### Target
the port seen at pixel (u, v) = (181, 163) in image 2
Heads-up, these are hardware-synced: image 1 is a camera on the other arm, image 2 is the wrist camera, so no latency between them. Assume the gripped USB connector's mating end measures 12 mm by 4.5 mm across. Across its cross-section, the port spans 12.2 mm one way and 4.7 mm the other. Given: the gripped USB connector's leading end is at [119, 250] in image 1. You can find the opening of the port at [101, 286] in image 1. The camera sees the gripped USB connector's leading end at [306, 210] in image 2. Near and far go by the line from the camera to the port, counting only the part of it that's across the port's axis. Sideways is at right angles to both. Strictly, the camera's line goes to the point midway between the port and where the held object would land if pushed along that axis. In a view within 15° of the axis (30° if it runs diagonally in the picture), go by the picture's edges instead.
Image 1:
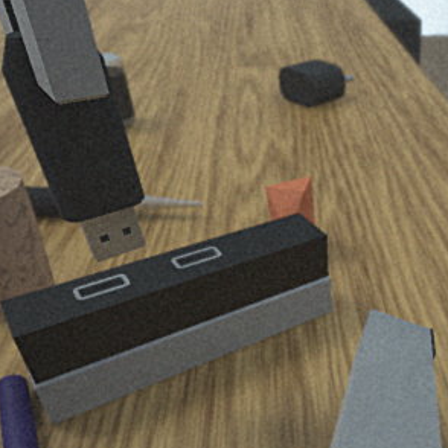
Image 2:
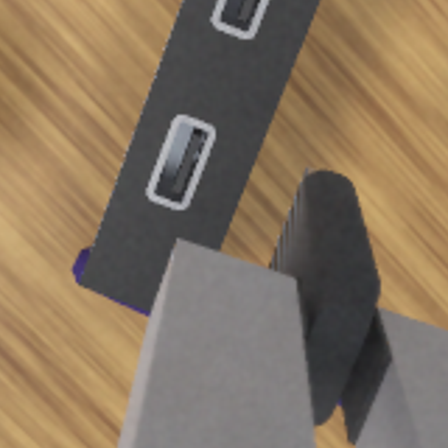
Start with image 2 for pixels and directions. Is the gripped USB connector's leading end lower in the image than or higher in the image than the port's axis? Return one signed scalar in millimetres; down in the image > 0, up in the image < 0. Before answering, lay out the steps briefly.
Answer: Tip at [306, 210], port at [181, 163]
Gap along the axis ≈ 19.7 mm
Pushed straight in, it lands at [300, 177]
Its miss has a component of 13.4 px down in the image
Scale that way ≈ 6.37 px/mm
Offset = 13.4 / 6.37 = 2.1 mm
=> 2.1
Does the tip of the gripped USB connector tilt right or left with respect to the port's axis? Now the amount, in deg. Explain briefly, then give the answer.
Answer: Tip at [306, 210]
50 mm back along its center line: [323, 364]
If it were straight, that would be at [330, 346]
The difference has a component of 6.3 px left
At about 10.5 px/mm, that's 6.3 / 10.5 = 0.6 mm
Its rear end leans asin(0.6 / 50) = 1° that way, so its tip points right
=> right, 1°
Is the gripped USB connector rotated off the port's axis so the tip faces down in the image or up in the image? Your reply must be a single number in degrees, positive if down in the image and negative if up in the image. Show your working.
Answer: Tip at [306, 210]
50 mm back along its center line: [323, 364]
If it were straight, that would be at [330, 346]
The difference has a component of 18.0 px down in the image
At about 9.75 px/mm, that's 18.0 / 9.75 = 1.8 mm
Its rear end leans asin(1.8 / 50) = 2° that way, so its tip points up in the image
=> -2
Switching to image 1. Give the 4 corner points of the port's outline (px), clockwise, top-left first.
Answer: [76, 289], [121, 276], [126, 283], [81, 298]
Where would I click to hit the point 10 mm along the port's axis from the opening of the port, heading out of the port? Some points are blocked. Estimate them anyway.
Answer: [91, 257]
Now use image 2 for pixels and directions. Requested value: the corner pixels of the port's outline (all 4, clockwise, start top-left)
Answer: [180, 120], [209, 132], [181, 204], [152, 193]
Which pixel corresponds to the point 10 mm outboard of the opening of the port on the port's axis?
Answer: [177, 178]
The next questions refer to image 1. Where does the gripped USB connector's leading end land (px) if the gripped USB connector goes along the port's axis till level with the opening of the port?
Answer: [138, 312]
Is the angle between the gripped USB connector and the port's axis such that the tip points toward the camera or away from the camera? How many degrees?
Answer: 0°
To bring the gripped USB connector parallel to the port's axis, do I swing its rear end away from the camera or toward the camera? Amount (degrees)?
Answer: 0°
